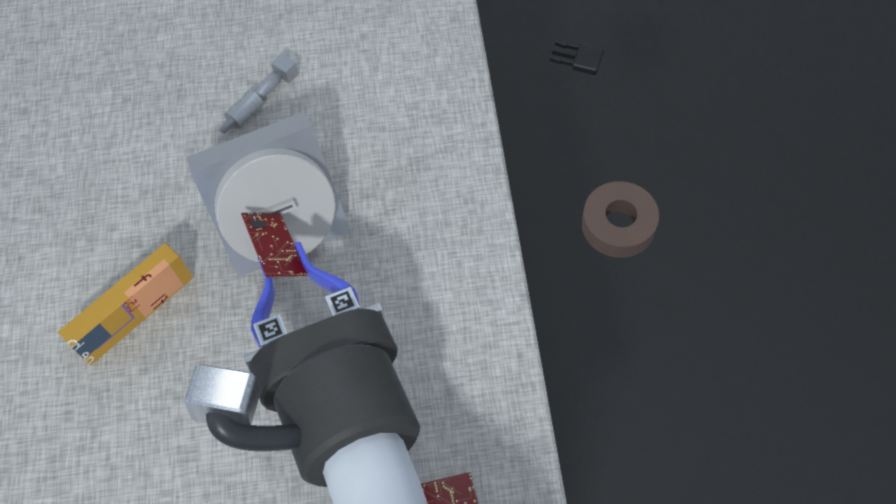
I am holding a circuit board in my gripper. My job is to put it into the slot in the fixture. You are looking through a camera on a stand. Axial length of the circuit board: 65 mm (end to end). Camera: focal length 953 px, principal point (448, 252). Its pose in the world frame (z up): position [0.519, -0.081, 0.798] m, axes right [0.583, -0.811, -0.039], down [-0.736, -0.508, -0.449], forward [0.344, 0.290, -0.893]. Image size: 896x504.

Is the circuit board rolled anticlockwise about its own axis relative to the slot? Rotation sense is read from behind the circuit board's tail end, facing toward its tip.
No

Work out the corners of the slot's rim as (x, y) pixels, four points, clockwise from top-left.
(253, 219), (292, 204), (293, 207), (254, 222)

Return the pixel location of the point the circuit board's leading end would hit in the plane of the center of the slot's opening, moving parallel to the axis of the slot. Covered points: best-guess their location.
(260, 211)

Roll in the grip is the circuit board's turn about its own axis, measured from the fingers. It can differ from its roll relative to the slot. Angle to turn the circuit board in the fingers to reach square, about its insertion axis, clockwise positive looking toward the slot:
-26.9°

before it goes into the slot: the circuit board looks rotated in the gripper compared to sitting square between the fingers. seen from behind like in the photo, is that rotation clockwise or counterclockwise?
clockwise

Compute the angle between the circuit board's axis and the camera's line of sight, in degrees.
41.5

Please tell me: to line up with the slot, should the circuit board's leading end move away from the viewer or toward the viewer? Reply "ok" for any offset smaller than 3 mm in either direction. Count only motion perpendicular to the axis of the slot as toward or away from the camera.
Away

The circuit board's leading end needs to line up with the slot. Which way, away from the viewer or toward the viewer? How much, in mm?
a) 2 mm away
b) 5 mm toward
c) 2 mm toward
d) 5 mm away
d

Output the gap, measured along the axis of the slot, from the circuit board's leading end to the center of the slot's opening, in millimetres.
4

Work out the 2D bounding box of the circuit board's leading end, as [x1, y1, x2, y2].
[240, 212, 280, 214]

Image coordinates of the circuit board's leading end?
(260, 213)

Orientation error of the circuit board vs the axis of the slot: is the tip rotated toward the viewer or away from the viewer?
Toward

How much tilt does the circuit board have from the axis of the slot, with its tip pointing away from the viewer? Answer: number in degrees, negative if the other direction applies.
-16.7

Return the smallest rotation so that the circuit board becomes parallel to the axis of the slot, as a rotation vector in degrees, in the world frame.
[-15, 8, 0]

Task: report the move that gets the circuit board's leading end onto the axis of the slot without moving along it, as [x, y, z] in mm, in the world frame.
[5.2, -6.4, -4.4]

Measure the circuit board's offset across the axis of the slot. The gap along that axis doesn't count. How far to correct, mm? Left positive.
-8 mm

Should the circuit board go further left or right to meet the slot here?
right

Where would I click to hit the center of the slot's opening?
(273, 213)

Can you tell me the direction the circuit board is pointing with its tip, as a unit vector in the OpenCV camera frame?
[-0.39, -0.64, 0.66]
